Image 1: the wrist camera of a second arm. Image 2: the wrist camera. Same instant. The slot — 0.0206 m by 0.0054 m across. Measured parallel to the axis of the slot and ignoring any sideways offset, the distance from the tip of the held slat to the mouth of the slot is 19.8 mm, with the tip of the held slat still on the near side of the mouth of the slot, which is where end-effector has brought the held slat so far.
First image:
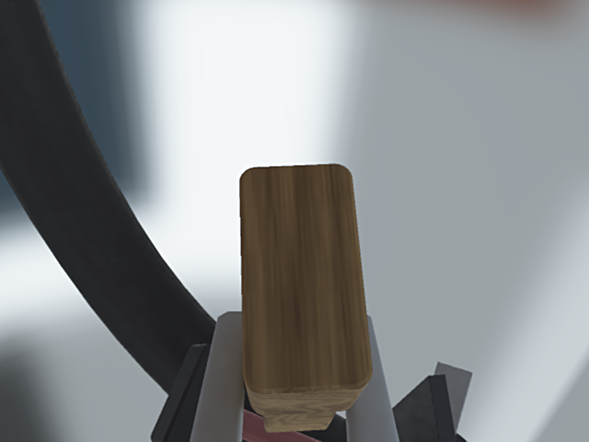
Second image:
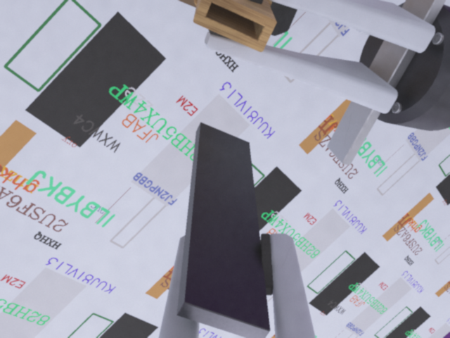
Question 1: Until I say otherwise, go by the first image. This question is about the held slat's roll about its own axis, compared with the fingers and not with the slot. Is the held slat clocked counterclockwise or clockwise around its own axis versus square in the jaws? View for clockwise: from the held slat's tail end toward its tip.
clockwise

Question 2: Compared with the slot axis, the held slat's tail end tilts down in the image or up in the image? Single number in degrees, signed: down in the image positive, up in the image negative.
0.0

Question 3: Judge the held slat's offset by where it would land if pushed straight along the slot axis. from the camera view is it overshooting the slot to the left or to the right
to the right

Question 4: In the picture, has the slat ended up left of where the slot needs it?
No

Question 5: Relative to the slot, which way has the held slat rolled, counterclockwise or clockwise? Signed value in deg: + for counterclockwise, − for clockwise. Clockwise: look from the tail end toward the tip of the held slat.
-1.1

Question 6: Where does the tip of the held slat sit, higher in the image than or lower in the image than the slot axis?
lower
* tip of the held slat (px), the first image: [443, 416]
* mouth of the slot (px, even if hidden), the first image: [292, 360]
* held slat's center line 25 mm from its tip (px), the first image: [421, 429]
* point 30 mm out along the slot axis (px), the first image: [290, 386]
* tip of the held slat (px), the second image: [222, 136]
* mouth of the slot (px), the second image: [234, 21]
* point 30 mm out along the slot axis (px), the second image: [237, 44]
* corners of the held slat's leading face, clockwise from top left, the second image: [200, 121], [249, 142], [244, 151], [196, 131]
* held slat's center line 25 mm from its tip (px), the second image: [223, 171]
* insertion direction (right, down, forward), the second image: [-0.01, -0.49, 0.87]
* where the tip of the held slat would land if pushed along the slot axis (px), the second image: [222, 114]
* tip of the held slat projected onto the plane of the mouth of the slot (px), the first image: [466, 403]

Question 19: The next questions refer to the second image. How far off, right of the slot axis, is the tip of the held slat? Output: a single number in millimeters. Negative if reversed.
-5.9

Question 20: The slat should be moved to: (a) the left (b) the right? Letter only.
b

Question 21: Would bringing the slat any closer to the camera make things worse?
No
